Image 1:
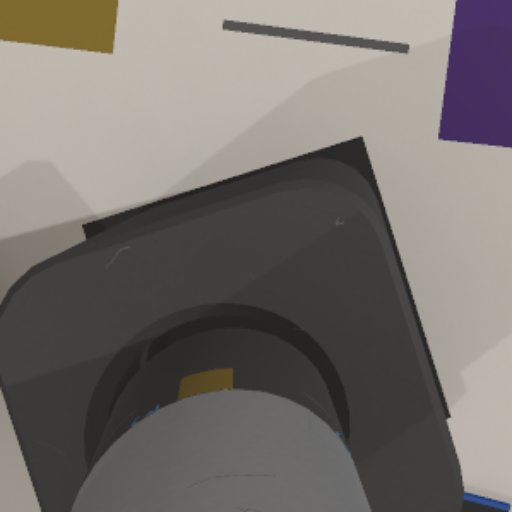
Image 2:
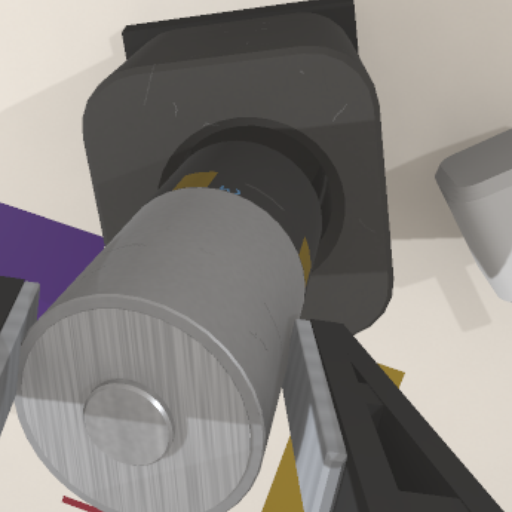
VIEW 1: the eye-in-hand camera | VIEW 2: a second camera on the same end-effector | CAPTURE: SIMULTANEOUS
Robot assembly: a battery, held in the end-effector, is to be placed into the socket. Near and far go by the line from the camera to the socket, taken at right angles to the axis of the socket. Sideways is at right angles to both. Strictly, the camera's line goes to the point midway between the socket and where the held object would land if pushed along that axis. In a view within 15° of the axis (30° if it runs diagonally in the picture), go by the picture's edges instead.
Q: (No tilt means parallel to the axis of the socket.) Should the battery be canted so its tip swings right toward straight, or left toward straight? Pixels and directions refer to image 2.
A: Left
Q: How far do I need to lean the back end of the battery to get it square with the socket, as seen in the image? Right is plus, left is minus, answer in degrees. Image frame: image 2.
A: 9°
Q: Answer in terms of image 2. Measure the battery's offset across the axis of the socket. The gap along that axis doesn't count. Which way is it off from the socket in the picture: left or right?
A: Left
